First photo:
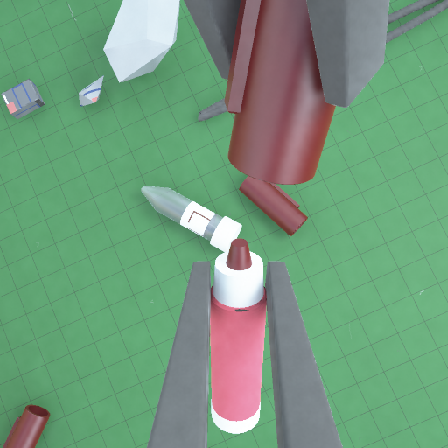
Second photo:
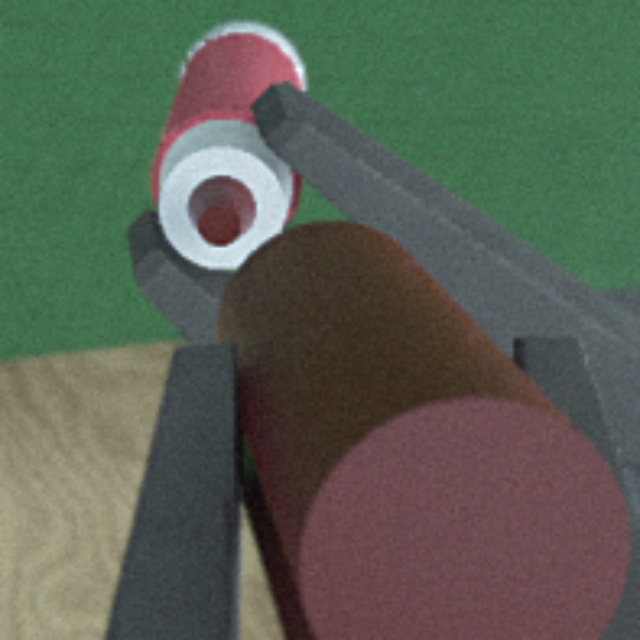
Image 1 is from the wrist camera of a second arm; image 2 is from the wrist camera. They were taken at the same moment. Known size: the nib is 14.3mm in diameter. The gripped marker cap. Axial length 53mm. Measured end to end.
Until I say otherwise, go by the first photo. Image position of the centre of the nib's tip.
x=239, y=242
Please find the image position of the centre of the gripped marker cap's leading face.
x=271, y=163
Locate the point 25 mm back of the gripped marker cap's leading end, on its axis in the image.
x=301, y=39
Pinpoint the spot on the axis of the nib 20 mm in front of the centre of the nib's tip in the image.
x=241, y=171
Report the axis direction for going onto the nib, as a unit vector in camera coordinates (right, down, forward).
[0.00, 0.82, 0.57]
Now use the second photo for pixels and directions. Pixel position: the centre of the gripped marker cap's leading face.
x=327, y=329
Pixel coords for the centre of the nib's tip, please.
x=219, y=226
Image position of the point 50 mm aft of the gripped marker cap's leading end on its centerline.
x=455, y=540
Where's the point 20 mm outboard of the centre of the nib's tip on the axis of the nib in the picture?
x=208, y=290
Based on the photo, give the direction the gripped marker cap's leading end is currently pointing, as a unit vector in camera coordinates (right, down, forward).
[-0.14, -0.27, 0.95]
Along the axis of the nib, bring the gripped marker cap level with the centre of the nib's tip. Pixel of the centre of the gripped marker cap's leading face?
x=324, y=243
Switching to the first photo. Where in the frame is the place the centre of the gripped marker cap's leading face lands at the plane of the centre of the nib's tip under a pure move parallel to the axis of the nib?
x=265, y=261
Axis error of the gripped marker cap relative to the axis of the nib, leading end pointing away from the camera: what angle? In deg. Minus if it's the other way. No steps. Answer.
1
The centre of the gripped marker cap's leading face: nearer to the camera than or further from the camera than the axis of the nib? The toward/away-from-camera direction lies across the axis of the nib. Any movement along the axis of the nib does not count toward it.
Nearer
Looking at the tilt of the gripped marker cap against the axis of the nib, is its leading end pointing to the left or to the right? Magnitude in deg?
Left, 9°
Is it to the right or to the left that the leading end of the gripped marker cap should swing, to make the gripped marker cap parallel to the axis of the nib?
Right
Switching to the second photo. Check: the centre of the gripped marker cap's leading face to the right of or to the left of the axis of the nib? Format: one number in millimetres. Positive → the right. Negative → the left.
10.5
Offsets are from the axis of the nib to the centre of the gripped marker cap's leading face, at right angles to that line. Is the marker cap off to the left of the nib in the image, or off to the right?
It's off to the right.
